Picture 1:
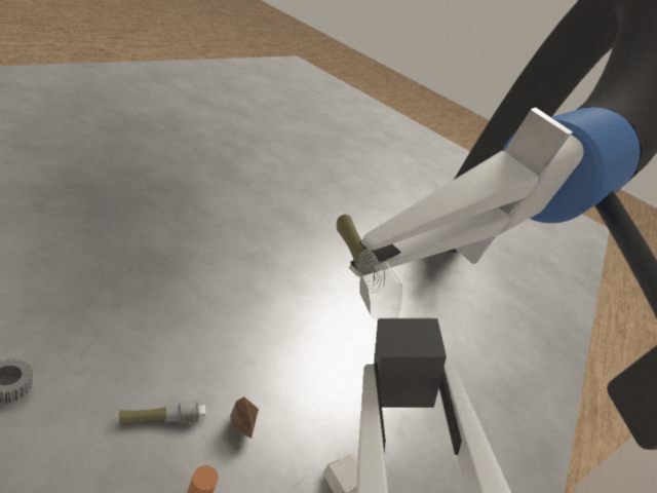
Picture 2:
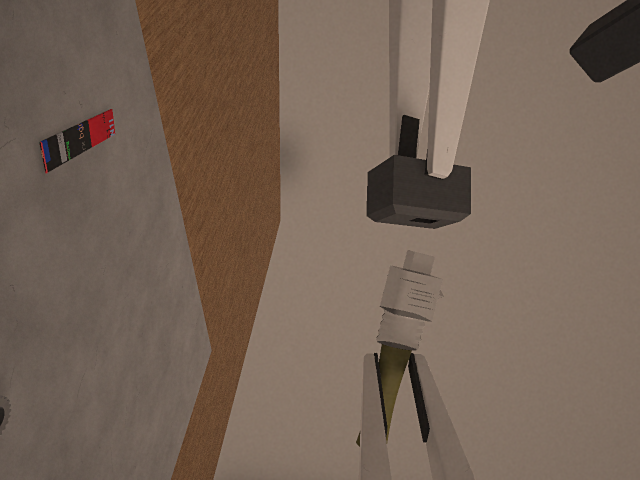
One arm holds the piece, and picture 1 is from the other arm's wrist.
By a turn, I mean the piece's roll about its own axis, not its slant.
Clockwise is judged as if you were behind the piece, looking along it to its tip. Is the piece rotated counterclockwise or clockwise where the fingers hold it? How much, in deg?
16.7 degrees clockwise
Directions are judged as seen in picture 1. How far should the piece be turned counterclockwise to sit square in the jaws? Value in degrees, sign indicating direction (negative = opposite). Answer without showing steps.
-16.7
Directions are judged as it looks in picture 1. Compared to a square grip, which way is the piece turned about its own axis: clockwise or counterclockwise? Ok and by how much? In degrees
16.7 degrees counterclockwise
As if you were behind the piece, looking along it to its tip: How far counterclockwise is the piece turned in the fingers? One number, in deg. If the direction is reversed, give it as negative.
-16.7
